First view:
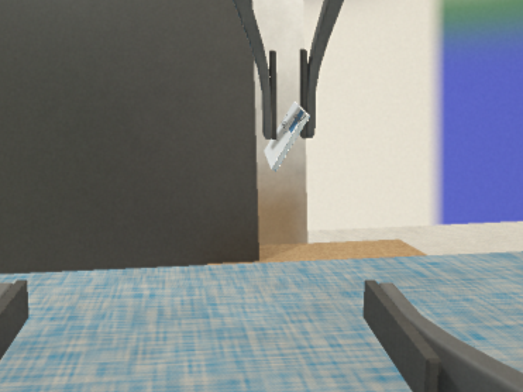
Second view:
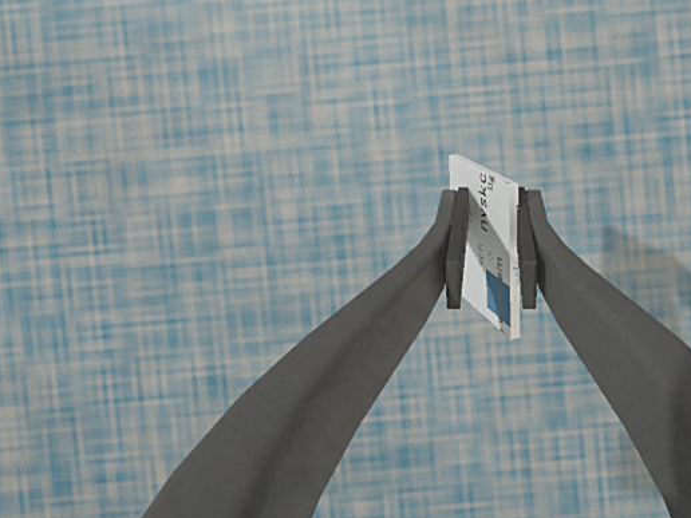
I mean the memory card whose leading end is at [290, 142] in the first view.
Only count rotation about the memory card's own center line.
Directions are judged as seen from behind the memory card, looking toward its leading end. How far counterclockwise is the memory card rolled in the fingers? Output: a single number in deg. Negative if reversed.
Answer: 32
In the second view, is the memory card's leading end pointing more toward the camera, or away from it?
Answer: Away
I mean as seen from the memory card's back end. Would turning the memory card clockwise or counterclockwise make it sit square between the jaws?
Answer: Clockwise
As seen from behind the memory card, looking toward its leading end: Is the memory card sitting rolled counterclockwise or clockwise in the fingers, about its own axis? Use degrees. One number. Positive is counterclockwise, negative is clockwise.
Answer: 32
